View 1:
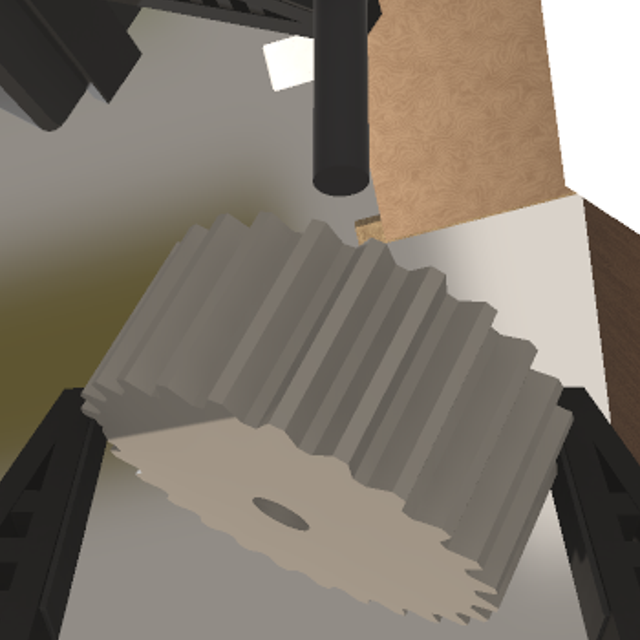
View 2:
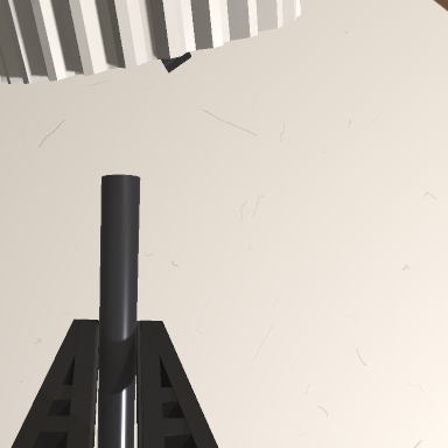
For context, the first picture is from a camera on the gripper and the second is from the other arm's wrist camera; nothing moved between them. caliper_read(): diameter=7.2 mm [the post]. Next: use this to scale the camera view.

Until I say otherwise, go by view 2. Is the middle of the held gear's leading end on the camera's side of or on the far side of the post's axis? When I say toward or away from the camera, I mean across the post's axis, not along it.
Far side
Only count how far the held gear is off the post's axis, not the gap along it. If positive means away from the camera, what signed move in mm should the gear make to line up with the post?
-1.4 mm
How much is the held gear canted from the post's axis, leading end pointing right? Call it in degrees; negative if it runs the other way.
12
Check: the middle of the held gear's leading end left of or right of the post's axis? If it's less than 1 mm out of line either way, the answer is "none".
Right
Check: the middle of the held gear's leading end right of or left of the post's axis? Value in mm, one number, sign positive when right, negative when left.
4.0
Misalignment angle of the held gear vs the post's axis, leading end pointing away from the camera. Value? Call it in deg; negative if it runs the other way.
24
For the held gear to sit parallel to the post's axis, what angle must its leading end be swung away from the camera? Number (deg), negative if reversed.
-24
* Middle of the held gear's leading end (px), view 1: [360, 363]
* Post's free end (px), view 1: [341, 181]
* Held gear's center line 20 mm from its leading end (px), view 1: [287, 501]
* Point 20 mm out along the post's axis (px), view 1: [341, 328]
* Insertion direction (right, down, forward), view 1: [0.02, -0.97, 0.25]
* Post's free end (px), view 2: [120, 177]
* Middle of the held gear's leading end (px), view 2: [145, 45]
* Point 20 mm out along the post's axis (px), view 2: [123, 62]
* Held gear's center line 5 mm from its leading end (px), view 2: [140, 14]
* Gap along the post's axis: 23.3 mm
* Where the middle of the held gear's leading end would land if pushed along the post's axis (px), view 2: [142, 179]
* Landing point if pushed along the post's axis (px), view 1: [358, 195]
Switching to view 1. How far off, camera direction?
3.6 mm too far from the camera.
